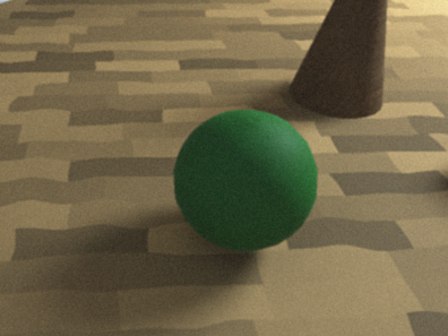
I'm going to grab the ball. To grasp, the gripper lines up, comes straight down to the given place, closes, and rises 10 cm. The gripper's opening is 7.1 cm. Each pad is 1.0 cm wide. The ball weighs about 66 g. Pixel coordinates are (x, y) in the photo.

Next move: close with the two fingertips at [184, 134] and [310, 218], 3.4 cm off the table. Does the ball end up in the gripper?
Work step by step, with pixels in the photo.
Way in: clear.
The fingers overlap it by 2.6 cm from their tips.
Width at the pads: 5.7 cm
Once gripped, the pads press on it about 10° from head-on.
Weight: about 66 g
Center of mass: [243, 180], 0.1 cm horizontally from the middle of where it's gripped
The pads can hold that.
Answer: Yes.
